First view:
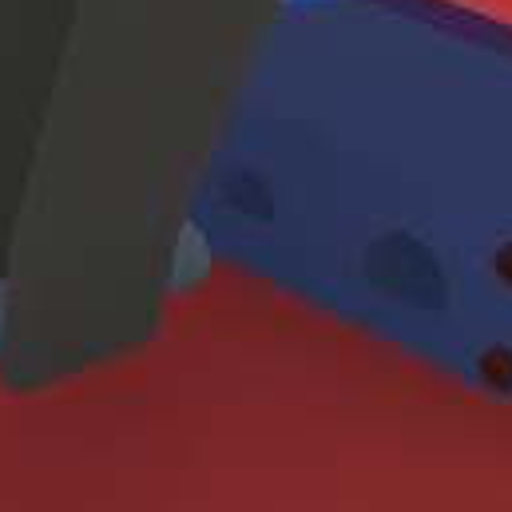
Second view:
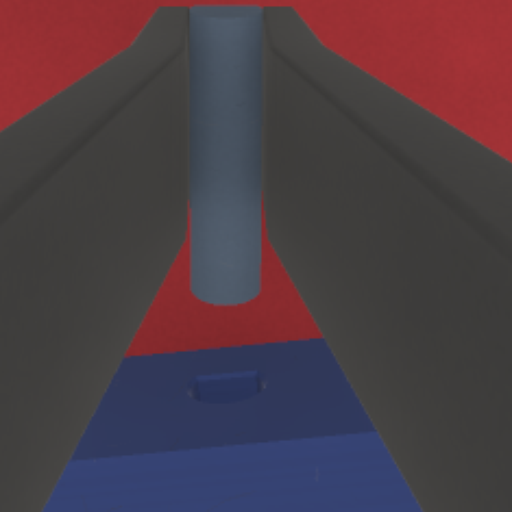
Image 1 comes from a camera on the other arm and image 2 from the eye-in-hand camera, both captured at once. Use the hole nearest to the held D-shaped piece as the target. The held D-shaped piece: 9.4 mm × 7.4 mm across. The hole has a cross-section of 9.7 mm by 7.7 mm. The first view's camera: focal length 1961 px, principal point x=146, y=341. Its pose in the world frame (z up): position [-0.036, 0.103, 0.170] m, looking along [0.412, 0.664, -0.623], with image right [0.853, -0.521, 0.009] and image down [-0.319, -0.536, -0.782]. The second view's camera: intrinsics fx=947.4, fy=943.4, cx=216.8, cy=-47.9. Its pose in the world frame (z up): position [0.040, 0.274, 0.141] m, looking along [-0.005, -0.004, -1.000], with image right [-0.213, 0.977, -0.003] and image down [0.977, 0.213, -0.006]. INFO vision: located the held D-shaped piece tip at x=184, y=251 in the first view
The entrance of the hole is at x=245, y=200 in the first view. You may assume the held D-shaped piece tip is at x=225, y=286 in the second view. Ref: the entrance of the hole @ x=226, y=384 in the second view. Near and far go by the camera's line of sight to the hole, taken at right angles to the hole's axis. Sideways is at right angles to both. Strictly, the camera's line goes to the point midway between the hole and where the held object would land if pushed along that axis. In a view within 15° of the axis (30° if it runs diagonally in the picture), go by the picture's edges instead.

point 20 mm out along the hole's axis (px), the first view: x=151, y=264
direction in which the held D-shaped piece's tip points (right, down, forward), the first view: [0.71, -0.29, 0.64]
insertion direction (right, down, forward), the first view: [0.65, -0.47, 0.60]
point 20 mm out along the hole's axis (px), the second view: x=211, y=232
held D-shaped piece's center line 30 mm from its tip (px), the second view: x=225, y=71
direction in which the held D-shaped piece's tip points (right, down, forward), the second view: [0.00, 0.99, 0.16]
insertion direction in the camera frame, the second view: [0.10, 1.00, -0.01]
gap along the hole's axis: 12 mm
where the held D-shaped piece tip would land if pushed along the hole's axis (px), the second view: x=234, y=373
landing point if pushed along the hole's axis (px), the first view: x=238, y=214

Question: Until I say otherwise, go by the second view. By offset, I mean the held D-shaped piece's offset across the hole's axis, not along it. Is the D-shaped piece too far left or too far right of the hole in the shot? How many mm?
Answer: Right, 1 mm

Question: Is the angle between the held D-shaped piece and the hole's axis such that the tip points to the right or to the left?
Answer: left

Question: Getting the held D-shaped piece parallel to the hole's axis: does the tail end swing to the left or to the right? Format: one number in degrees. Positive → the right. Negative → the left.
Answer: -5

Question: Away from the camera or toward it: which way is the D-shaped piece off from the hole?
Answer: away

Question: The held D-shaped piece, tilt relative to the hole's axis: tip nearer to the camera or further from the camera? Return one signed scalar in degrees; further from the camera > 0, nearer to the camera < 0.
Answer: 10

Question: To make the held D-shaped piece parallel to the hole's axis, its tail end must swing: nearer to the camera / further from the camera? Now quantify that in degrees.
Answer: further, 10°

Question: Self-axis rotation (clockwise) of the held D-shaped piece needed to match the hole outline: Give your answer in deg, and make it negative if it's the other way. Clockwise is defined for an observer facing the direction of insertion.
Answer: 0
